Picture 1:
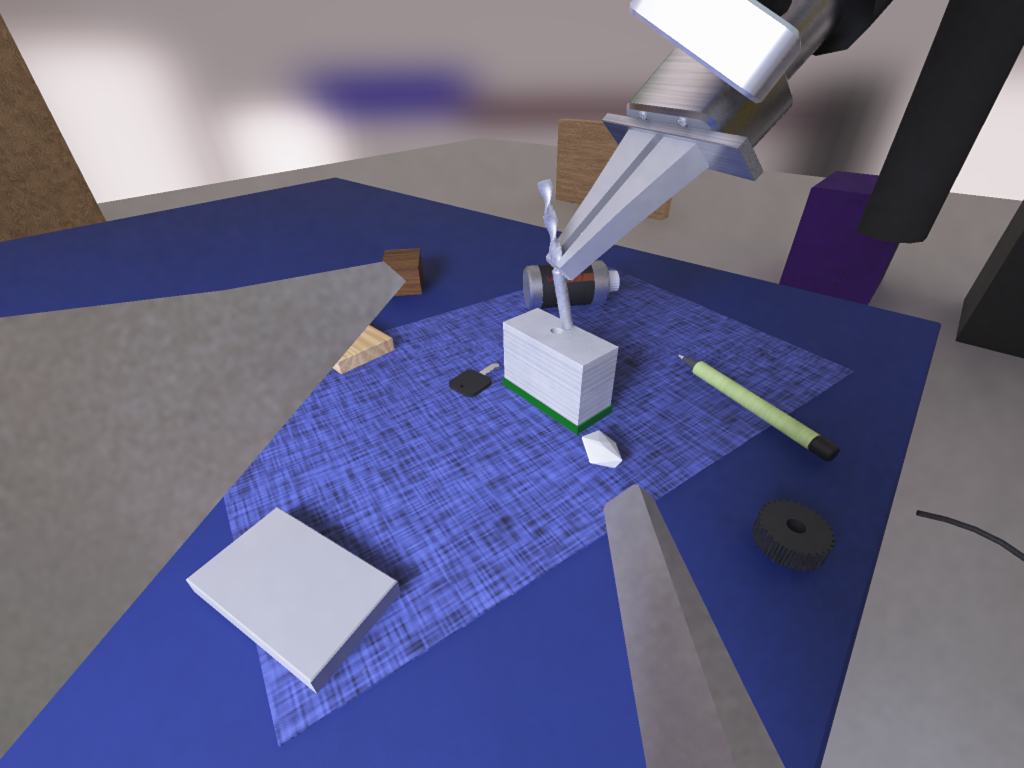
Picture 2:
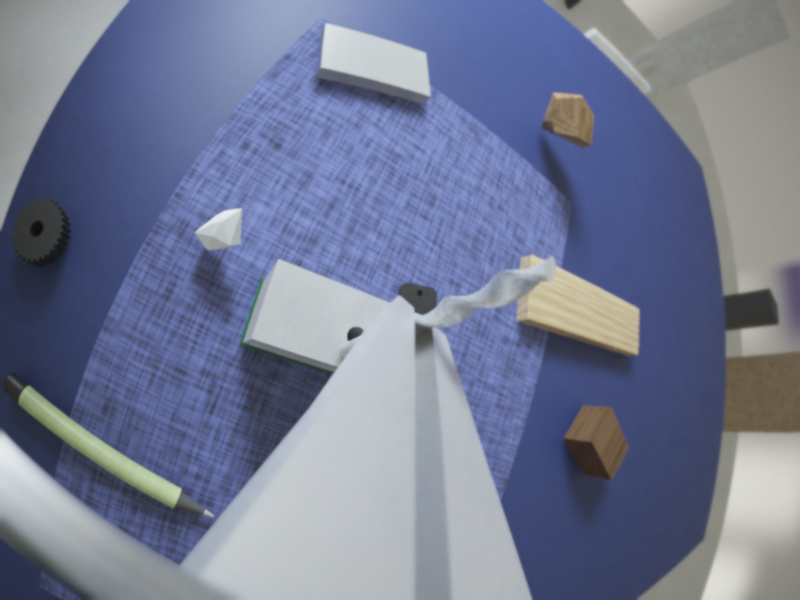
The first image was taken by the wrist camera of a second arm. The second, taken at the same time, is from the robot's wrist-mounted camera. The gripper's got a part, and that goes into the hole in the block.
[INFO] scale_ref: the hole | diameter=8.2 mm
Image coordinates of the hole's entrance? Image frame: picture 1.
(556, 330)
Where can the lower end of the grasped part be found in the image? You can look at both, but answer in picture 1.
(567, 327)
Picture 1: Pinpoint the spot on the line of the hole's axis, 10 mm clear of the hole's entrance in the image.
(557, 316)
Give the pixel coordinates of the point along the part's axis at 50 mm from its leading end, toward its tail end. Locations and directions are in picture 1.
(555, 254)
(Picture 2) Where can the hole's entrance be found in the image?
(356, 336)
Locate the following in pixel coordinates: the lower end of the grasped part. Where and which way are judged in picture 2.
(346, 352)
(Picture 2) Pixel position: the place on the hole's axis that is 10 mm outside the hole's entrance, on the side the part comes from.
(366, 335)
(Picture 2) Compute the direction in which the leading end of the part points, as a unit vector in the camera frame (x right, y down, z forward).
[-0.57, 0.28, 0.77]
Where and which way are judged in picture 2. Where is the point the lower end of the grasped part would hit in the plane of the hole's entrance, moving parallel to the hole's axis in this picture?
(346, 353)
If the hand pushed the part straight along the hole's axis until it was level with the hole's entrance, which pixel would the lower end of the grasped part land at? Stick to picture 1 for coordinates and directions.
(567, 328)
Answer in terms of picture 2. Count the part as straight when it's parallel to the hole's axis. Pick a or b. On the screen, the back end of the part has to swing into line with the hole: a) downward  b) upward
a
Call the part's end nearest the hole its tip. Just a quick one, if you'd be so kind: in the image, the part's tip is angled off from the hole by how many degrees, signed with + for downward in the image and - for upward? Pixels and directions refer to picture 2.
+9°
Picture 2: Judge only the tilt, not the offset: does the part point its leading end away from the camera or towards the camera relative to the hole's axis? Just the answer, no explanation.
Towards
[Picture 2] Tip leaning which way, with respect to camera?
Toward the camera.
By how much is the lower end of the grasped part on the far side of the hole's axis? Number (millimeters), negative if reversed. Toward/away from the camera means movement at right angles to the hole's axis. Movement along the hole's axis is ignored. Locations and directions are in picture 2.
-4.9
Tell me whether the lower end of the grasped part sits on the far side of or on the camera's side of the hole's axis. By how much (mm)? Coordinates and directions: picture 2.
Camera's side, 4.9 mm
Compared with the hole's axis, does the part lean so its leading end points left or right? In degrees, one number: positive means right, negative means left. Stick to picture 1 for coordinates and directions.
11
